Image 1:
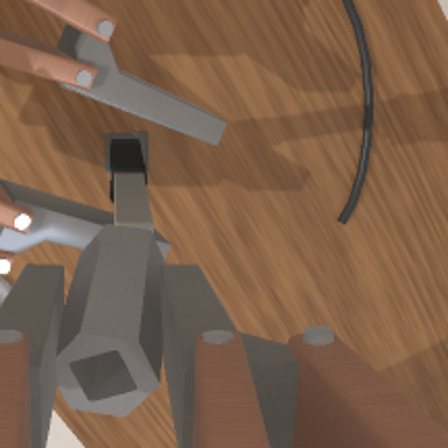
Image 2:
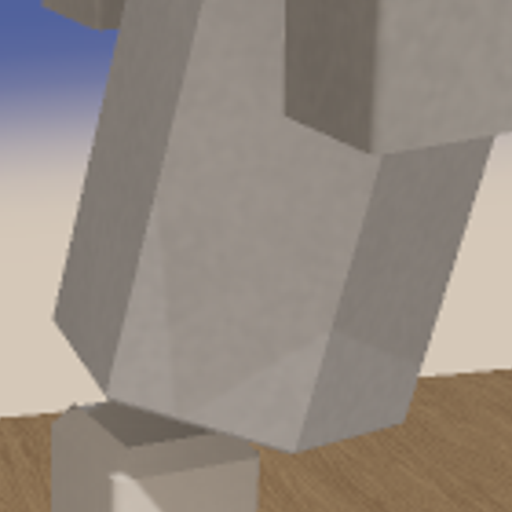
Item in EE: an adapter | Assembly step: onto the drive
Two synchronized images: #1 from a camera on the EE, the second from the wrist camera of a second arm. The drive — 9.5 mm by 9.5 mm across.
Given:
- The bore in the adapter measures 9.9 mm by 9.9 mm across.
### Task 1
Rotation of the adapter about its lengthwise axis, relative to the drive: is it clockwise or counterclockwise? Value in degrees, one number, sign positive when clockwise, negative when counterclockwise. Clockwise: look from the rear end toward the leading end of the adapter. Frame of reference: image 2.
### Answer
-22.6
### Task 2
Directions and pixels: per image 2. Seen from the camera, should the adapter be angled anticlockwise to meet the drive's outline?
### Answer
No
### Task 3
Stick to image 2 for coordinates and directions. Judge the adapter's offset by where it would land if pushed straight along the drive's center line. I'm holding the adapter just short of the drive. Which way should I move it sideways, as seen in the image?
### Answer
Left.
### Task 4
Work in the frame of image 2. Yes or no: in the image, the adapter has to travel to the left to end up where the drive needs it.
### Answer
Yes
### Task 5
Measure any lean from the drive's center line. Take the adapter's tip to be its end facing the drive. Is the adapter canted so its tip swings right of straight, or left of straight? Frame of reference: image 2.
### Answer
Left
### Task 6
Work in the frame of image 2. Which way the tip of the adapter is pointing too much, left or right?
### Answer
It points too much to the left.
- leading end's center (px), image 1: (123, 260)
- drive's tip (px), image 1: (134, 243)
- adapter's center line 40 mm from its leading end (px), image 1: (106, 358)
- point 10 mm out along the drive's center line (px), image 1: (135, 256)
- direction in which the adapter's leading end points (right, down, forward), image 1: [0.09, -0.23, 0.97]
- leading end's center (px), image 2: (224, 374)
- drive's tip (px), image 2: (154, 417)
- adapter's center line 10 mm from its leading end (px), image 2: (269, 210)
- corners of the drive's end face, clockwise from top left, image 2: (65, 403), (184, 385), (246, 431), (122, 452)
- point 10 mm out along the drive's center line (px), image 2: (159, 253)
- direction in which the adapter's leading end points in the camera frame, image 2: [-0.21, 0.88, 0.42]
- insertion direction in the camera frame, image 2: [-0.01, 0.91, 0.41]
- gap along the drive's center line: 3.1 mm
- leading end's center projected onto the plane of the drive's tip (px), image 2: (222, 425)
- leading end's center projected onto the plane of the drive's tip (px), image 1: (123, 256)
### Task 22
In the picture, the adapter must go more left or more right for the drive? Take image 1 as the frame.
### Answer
More right
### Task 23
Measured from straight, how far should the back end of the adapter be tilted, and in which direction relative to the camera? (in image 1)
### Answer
10.1°, toward the camera
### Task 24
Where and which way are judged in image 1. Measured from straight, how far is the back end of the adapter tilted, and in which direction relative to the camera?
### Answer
10.1°, away from the camera
